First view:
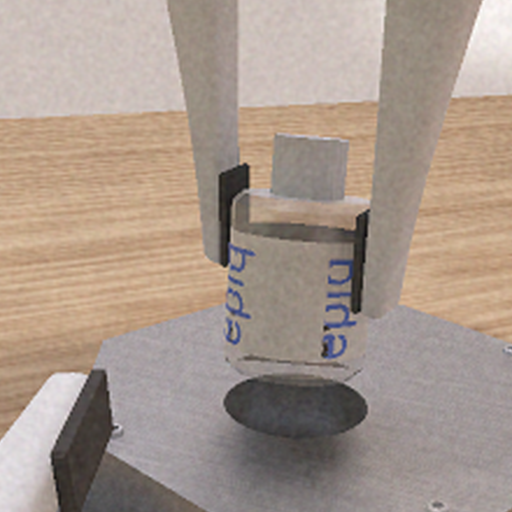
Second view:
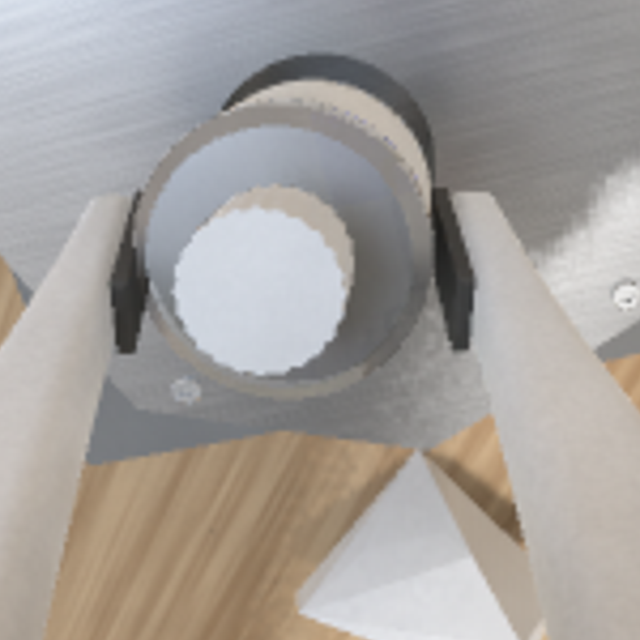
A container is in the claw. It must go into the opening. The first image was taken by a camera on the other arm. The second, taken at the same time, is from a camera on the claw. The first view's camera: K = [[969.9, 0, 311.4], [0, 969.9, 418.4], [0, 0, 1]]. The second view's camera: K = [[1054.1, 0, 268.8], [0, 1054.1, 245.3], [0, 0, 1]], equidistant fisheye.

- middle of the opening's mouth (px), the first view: [296, 403]
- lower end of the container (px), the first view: [293, 368]
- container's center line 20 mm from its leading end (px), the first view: [300, 279]
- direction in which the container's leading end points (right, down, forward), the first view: [-0.08, 0.95, 0.30]
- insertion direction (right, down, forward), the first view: [-0.06, 0.89, 0.46]
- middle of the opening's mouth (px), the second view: [321, 166]
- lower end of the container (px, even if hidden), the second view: [315, 193]
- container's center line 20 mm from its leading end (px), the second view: [297, 224]
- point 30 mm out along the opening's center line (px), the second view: [314, 244]
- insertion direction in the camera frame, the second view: [0.07, -0.38, 0.92]
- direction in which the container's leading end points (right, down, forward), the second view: [0.15, -0.23, 0.96]
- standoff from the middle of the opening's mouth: 8.9 mm
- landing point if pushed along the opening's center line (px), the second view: [317, 173]
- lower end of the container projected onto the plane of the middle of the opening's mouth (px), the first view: [291, 404]
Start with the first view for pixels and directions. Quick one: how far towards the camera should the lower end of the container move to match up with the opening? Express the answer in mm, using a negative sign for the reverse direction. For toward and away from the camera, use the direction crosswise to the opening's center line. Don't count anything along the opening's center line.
-0.6
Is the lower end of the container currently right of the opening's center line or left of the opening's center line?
left
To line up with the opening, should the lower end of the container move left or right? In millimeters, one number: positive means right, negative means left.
1.1
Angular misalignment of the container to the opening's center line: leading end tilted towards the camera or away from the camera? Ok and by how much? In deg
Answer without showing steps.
10° towards
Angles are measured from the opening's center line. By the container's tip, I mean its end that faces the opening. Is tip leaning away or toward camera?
toward
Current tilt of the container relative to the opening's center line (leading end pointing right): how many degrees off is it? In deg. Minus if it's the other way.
-1
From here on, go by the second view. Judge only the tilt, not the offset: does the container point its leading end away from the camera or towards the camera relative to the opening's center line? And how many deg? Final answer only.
9° away
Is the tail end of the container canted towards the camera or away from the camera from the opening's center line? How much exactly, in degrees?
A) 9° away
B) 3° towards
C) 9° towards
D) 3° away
C
